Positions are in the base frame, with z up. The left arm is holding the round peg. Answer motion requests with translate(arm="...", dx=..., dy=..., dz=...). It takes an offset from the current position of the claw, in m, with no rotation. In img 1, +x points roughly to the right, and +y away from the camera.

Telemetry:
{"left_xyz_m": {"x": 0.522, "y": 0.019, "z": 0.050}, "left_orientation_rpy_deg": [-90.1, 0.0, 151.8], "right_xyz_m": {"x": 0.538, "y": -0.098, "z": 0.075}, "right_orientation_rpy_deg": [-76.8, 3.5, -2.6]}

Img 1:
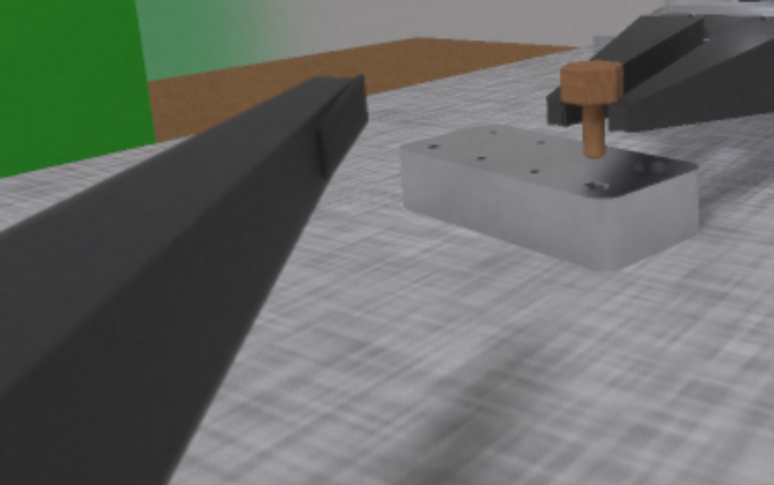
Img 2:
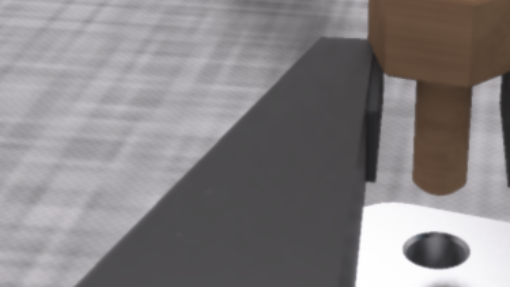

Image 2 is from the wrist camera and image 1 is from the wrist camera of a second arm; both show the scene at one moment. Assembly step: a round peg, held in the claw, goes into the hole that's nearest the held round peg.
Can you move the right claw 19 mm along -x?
translate(arm="right", dx=-0.019, dy=0.000, dz=0.000)
